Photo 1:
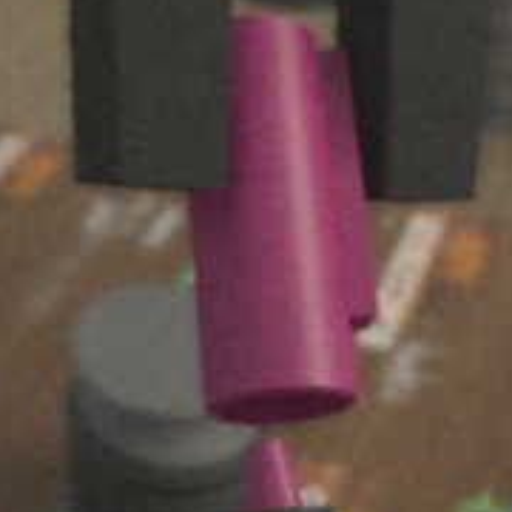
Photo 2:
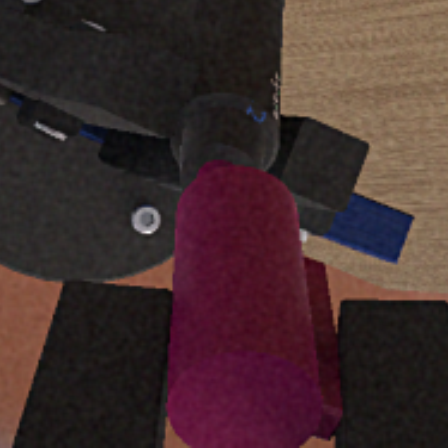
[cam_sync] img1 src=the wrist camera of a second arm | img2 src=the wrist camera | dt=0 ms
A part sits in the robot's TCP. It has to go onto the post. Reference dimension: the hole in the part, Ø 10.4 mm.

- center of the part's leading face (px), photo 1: (282, 409)
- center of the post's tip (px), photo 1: (265, 443)
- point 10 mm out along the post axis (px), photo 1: (248, 324)
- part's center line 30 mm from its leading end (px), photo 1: (249, 78)
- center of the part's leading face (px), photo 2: (236, 215)
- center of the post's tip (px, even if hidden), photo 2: (216, 204)
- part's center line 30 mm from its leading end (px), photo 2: (243, 387)
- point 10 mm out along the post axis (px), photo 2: (210, 253)
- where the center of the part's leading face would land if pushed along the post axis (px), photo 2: (238, 201)
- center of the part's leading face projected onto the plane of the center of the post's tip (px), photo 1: (287, 444)

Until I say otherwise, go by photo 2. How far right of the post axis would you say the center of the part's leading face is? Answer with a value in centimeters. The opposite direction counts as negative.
+0.22

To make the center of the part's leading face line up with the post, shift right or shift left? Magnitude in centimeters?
left, 0.22 cm

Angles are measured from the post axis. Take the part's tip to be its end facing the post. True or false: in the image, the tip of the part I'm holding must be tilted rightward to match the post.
True

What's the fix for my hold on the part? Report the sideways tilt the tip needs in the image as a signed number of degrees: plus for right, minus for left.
3°

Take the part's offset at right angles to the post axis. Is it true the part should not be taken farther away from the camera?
No

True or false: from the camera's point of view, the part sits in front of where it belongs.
True

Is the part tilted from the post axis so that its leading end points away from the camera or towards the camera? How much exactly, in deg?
away, 1 degree

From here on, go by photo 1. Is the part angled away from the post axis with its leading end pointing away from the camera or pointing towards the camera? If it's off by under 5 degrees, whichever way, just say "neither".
neither

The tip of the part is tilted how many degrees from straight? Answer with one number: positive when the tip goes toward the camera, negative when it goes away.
+2°
